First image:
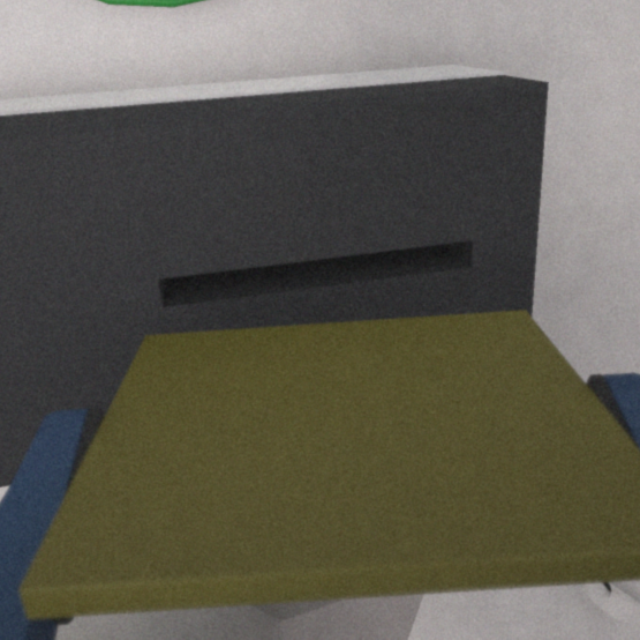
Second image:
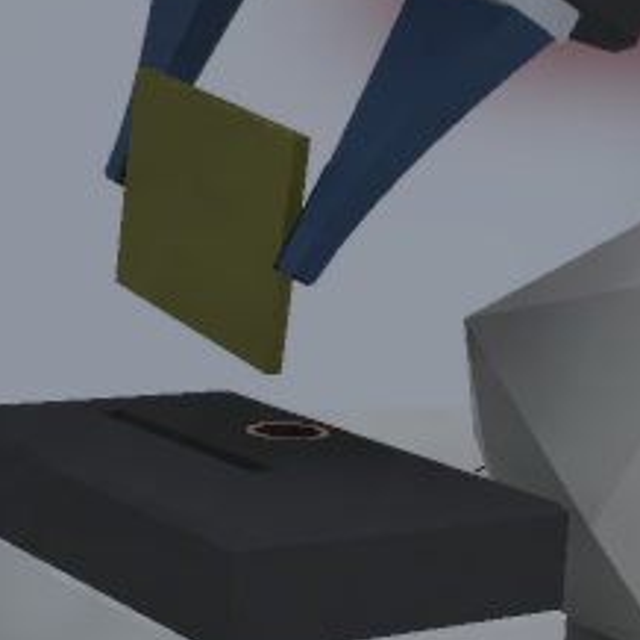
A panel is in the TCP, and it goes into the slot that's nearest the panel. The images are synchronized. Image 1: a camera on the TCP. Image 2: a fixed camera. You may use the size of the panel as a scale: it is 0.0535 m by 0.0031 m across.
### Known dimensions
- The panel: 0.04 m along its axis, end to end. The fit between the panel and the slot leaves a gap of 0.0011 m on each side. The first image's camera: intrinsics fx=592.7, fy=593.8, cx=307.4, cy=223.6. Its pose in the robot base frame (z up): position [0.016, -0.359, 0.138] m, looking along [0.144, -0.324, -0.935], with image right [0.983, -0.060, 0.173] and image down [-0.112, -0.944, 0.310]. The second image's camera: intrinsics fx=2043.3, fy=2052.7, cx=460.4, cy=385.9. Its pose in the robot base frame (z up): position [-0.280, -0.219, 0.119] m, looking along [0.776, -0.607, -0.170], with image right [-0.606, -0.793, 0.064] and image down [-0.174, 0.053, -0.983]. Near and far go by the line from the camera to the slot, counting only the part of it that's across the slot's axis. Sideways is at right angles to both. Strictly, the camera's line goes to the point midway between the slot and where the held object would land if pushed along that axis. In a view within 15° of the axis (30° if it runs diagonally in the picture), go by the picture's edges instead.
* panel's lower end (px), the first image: x=335, y=331
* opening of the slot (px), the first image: x=322, y=273
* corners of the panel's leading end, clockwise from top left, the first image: x=145, y=334, x=525, y=309, x=524, y=328, x=149, y=353
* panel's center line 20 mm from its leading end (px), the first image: x=346, y=419
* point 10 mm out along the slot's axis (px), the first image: x=334, y=297
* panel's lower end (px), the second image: x=193, y=325
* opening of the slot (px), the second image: x=182, y=439
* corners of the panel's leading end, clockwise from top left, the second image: x=115, y=282, x=129, y=281, x=281, y=374, x=265, y=375
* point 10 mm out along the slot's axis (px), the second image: x=185, y=384
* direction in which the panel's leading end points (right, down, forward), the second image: [-0.15, 0.94, 0.30]
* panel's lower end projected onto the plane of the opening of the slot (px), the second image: x=188, y=441
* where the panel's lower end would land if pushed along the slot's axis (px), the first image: x=309, y=274

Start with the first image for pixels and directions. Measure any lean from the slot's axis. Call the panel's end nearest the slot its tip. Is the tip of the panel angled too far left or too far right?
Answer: Too far right

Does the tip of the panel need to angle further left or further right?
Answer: Further left

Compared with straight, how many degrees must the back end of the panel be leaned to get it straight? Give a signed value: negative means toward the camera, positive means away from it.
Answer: +4°

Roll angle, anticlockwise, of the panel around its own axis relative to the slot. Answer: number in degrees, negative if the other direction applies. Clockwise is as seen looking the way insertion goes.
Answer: 0

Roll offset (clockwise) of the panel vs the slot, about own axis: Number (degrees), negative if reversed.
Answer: 0

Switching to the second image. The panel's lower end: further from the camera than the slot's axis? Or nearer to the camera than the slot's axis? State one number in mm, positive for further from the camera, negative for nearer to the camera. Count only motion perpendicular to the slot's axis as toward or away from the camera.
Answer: -1.9

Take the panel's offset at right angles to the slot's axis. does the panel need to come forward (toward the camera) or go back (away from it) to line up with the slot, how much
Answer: back, 1.9 mm
